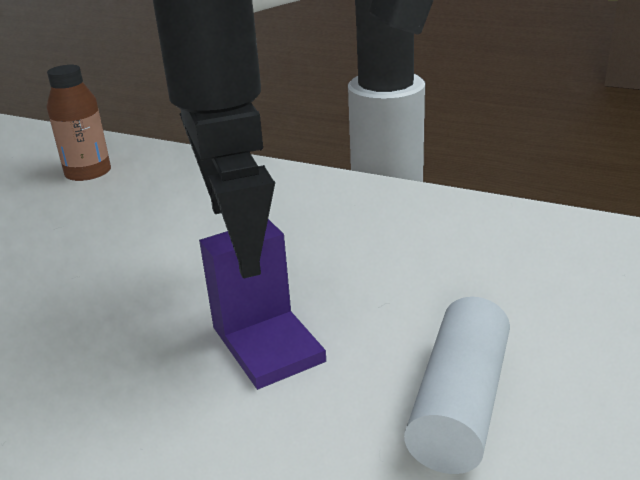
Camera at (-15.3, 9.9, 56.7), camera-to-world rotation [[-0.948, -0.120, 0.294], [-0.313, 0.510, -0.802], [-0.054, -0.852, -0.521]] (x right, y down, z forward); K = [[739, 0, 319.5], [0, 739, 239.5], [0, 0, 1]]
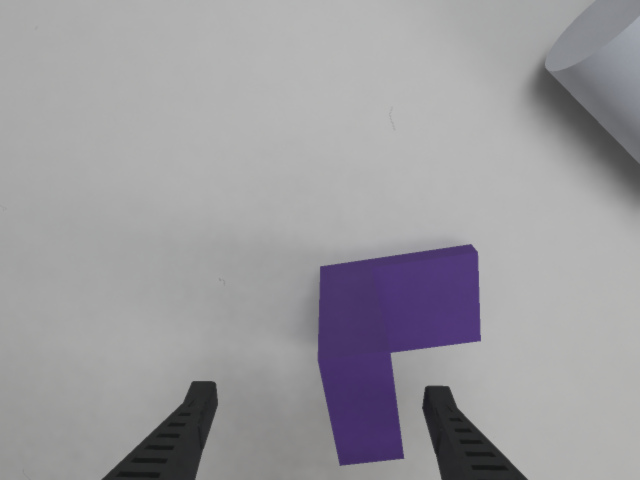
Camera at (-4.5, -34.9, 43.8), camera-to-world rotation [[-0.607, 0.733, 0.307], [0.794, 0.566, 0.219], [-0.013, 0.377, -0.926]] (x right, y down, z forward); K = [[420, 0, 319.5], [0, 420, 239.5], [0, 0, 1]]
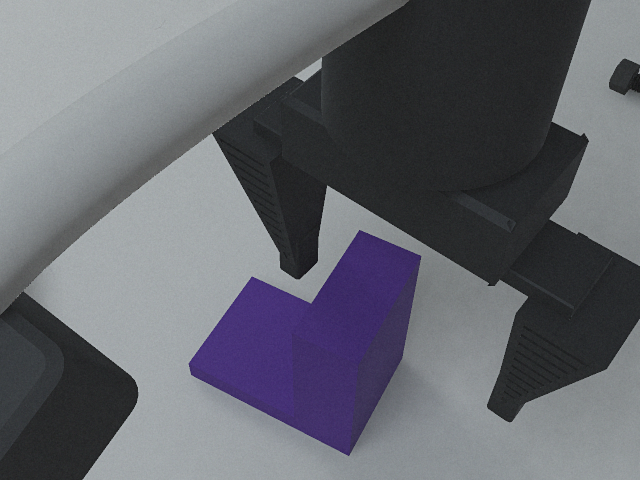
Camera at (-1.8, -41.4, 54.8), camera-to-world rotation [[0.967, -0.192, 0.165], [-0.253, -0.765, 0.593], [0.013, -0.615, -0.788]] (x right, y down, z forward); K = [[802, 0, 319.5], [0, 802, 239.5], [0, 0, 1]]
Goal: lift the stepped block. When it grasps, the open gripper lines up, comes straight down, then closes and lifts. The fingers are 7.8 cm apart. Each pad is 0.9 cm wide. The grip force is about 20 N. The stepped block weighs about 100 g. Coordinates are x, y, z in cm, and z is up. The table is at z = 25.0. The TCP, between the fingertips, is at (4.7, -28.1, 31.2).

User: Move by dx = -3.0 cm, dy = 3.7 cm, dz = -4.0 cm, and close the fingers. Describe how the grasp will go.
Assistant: A finger hits the stepped block on the way in.

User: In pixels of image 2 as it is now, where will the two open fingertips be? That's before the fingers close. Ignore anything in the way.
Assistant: (341, 330) and (509, 333)

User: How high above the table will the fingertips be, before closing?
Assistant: 2.2 cm
